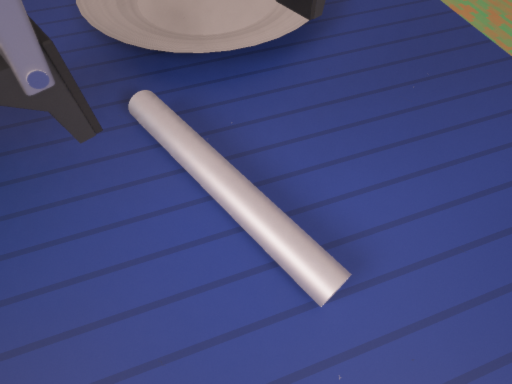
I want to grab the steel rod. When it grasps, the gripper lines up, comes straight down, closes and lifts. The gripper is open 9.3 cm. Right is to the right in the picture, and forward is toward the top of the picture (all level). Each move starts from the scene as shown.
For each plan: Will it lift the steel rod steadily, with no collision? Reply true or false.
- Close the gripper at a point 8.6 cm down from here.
true
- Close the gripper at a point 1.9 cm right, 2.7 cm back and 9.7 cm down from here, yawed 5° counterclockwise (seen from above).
false
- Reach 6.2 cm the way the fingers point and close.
false
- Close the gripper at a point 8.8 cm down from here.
true
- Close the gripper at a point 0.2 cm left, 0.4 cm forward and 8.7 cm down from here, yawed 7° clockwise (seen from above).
true
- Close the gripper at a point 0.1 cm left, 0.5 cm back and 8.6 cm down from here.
true
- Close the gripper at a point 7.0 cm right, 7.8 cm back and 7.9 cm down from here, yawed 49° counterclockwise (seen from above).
false
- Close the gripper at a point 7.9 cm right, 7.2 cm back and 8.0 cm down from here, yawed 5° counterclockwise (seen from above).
false
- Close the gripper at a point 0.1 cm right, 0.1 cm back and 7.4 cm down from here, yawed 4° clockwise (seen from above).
false
